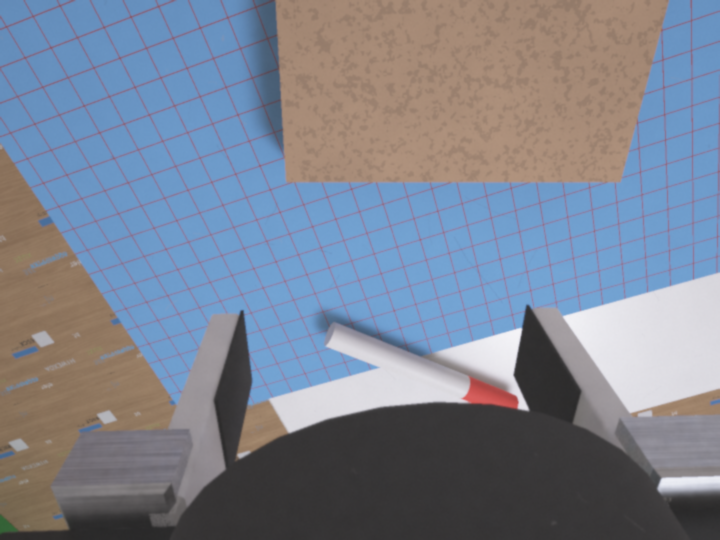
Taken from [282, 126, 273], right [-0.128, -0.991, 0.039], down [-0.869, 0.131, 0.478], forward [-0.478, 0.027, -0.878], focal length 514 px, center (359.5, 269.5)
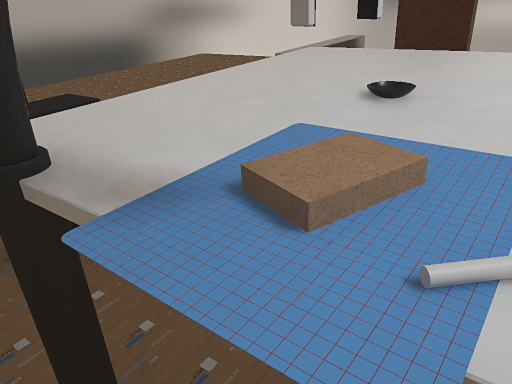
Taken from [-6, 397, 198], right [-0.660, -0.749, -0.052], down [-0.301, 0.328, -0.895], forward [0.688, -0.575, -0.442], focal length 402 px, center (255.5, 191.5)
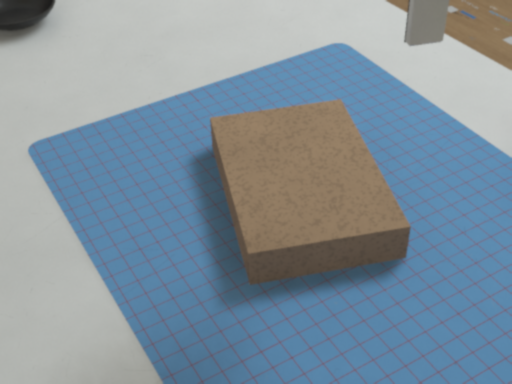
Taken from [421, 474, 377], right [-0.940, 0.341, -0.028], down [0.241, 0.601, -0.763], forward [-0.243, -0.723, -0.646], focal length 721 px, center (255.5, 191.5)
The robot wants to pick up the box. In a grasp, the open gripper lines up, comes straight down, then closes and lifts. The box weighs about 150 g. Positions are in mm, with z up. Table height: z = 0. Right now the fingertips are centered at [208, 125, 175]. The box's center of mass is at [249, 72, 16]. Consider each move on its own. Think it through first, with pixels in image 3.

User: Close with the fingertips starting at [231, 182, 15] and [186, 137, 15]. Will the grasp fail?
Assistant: Open fingertips: [387, 271] and [412, 213]
Their height above the table: 15 mm
Way in: clear.
The fingers overlap it by 16 mm from their tips.
They meet a corner or a slope.
That's too steep for friction to hold.
Answer: Yes

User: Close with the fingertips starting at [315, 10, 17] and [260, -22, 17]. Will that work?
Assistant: Open fingertips: [197, 155] and [247, 120]
Their height above the table: 17 mm
Way in: clear.
The fingers overlap it by 14 mm from their tips.
They meet a corner or a slope.
That's too steep for friction to hold.
Answer: No
